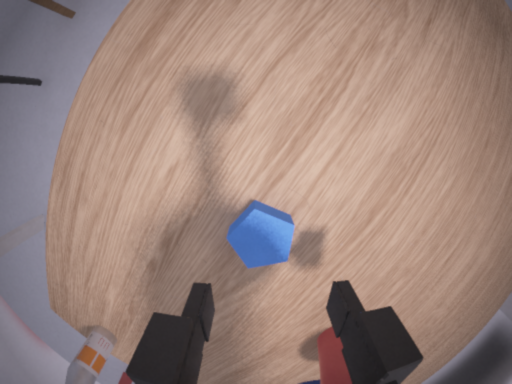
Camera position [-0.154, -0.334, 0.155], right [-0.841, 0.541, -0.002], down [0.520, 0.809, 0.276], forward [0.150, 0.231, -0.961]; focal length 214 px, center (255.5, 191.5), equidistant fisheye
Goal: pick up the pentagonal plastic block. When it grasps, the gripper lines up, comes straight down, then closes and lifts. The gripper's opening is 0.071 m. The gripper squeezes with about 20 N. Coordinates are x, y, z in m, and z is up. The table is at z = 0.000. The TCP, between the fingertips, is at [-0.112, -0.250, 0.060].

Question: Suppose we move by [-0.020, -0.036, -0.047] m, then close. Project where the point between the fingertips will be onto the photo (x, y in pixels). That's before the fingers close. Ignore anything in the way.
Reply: [266, 207]

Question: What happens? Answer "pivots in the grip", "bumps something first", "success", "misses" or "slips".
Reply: success

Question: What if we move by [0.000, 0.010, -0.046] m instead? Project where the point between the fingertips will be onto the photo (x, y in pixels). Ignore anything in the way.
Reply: [275, 265]

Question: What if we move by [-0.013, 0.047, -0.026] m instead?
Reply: [313, 302]

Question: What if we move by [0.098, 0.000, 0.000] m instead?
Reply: [164, 336]

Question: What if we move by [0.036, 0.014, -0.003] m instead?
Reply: [236, 325]
